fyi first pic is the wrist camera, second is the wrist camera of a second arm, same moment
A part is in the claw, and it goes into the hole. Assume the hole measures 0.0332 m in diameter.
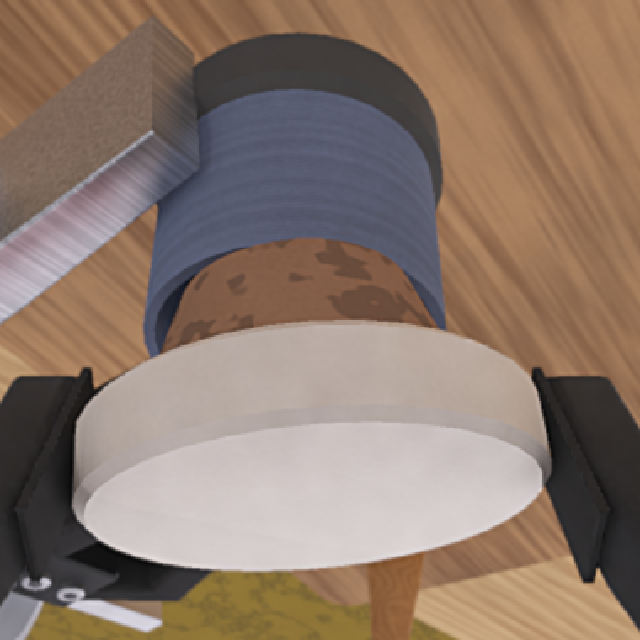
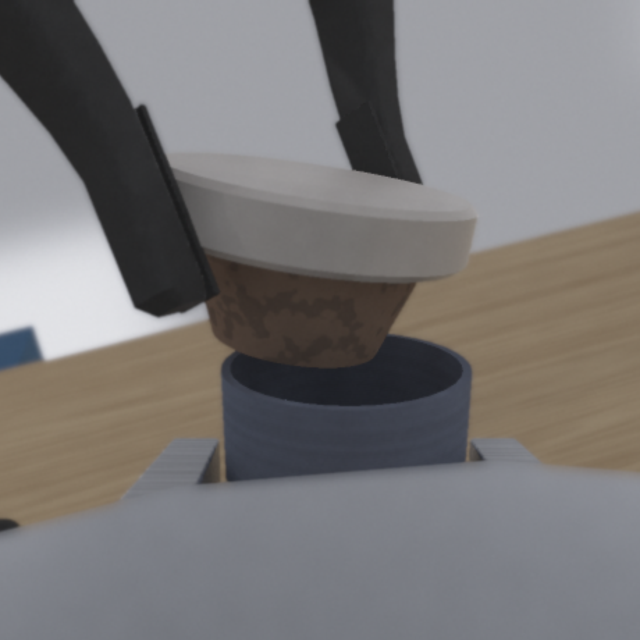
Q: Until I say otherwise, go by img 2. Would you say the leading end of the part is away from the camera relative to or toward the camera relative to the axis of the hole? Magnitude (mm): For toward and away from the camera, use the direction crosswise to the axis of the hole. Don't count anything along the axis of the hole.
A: Away, 6 mm

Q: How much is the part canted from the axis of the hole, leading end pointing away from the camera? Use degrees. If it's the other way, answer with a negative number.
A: 0.5

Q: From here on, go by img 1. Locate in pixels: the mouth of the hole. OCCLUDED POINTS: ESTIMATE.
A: (294, 344)

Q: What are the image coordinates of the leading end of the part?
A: (296, 305)

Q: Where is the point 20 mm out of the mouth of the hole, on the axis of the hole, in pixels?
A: (292, 496)

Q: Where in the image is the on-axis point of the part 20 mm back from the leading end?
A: (311, 479)

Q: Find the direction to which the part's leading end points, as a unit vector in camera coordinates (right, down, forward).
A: [-0.08, -0.90, 0.42]

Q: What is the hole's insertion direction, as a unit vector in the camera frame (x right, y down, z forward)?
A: [0.01, -0.85, 0.52]

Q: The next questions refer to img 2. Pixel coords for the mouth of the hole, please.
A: (345, 364)

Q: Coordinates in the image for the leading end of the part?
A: (294, 338)

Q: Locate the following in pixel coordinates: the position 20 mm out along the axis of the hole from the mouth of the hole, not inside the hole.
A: (347, 222)

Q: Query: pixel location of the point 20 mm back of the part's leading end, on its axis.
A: (313, 203)

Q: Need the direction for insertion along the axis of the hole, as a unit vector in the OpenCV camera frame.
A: [0.00, 0.93, 0.37]

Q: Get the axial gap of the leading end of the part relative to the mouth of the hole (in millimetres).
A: 2 mm

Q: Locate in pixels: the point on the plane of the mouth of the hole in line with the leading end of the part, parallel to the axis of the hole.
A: (294, 351)

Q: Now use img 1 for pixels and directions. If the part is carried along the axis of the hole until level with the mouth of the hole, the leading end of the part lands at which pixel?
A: (296, 291)

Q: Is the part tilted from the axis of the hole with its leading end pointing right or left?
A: Left

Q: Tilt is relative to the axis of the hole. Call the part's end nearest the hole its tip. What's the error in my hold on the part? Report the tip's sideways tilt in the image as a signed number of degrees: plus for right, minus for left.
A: -5.0°
